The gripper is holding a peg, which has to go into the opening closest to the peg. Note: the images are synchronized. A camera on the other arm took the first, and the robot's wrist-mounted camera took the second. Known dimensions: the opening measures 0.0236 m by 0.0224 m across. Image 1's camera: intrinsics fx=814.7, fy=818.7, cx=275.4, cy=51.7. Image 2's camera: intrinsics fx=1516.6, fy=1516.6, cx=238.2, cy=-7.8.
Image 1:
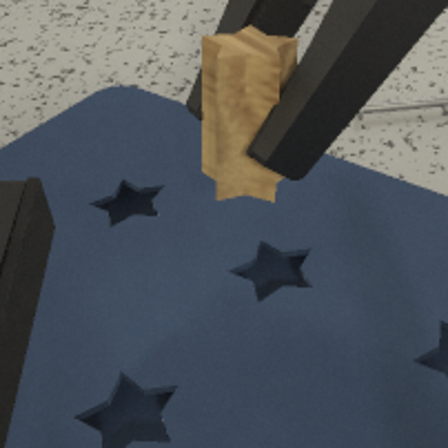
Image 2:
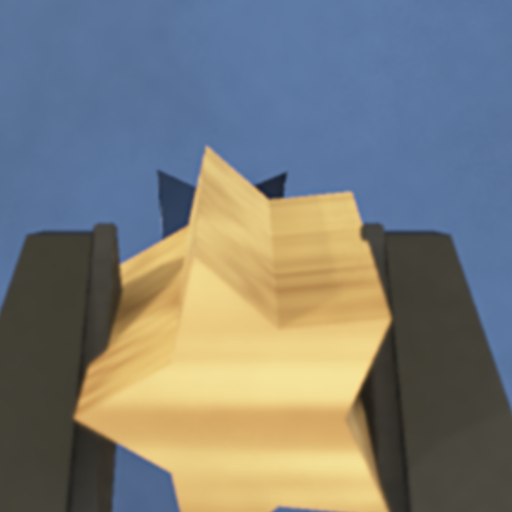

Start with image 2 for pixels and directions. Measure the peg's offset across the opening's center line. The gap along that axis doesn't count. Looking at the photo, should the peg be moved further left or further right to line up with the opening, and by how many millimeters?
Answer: Further left, 3.2 mm
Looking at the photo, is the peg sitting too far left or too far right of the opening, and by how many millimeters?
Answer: Too far right, 3.2 mm
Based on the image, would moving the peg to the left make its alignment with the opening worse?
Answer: No
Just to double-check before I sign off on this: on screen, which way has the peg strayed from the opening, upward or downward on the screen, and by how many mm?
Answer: Upward, 3.6 mm
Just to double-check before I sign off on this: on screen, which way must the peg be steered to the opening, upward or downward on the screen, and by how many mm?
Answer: Downward, 3.6 mm
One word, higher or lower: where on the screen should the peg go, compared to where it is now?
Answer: lower
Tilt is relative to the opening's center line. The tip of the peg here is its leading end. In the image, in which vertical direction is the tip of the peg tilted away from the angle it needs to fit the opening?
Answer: Up
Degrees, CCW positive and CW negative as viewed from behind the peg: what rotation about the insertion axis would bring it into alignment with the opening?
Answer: 17.0°
